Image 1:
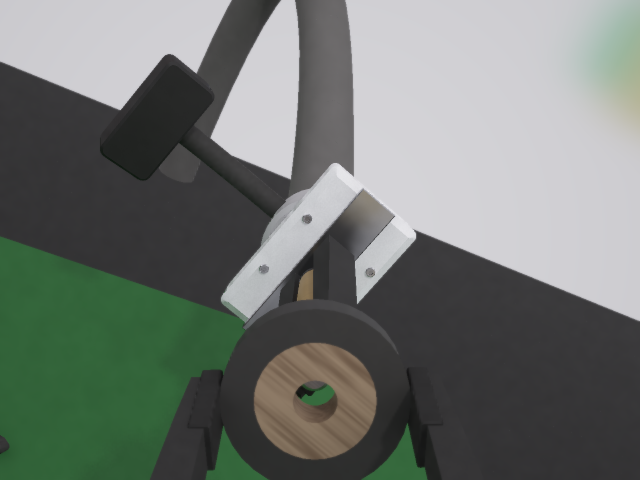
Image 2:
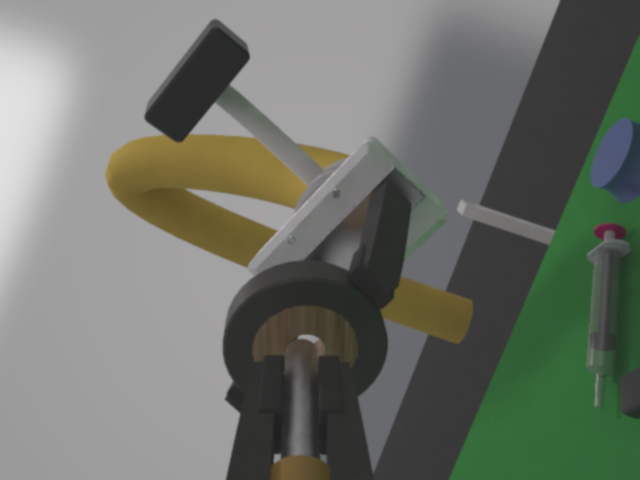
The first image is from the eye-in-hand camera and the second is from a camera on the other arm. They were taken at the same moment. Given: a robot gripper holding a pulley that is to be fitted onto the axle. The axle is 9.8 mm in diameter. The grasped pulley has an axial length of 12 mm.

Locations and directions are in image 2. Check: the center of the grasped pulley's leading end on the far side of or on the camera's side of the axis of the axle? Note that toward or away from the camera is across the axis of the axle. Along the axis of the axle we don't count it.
Far side

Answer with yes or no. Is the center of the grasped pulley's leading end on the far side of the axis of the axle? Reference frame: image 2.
Yes

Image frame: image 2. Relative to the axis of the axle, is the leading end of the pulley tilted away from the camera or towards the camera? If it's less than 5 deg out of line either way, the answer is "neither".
neither

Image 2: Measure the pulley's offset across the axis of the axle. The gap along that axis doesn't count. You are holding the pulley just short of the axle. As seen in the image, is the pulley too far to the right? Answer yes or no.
Yes

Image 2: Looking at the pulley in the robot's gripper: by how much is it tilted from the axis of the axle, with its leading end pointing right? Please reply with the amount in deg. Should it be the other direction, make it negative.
2

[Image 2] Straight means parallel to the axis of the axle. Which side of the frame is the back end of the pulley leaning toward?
Left
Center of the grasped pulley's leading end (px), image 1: (315, 385)
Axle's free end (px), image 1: (314, 377)
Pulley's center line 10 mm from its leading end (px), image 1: (315, 399)
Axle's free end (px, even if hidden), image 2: (301, 349)
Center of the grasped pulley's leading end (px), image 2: (305, 351)
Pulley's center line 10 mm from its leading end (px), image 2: (304, 333)
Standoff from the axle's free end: 1.2 mm
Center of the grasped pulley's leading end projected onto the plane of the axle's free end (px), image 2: (305, 353)
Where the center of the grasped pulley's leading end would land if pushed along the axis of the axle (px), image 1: (315, 383)

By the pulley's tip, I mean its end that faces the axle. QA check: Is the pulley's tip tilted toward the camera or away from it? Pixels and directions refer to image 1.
The tip is tilted 2° away from the camera.

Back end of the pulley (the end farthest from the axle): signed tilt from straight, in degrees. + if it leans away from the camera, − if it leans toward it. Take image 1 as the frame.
-2°

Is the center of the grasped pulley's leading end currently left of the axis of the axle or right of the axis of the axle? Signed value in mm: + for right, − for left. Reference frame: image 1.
0.3
